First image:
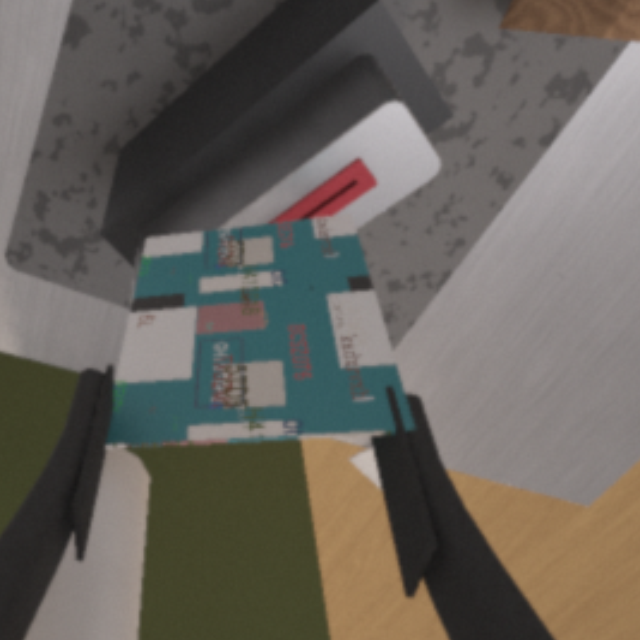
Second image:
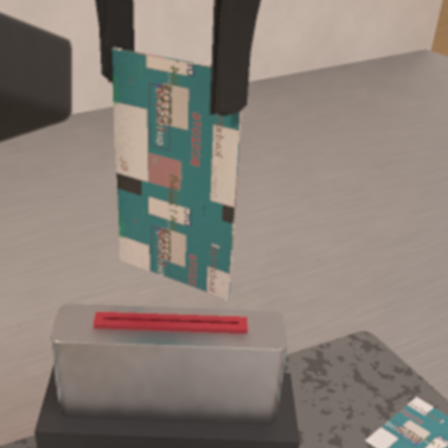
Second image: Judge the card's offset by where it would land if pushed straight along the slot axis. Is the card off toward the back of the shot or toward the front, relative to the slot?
Toward the back
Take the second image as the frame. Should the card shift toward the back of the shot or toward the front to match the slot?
Toward the front
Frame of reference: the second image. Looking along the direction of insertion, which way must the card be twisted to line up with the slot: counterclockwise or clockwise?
counterclockwise
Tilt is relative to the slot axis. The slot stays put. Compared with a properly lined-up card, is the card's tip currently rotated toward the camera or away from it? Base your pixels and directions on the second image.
The tip is rotated 2.8° toward the camera.
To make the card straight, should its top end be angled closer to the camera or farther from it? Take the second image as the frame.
It should be angled closer to the camera.
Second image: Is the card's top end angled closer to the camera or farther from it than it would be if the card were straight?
It's angled farther from the camera.
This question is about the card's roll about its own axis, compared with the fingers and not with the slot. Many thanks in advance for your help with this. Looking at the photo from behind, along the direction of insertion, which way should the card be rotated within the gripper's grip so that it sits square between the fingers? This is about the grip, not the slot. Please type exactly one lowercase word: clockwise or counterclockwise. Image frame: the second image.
clockwise
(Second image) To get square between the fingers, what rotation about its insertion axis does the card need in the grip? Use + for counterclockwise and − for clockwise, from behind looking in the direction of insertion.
-10.7°
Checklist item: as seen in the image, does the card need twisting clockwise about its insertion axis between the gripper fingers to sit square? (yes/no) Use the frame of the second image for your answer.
Yes
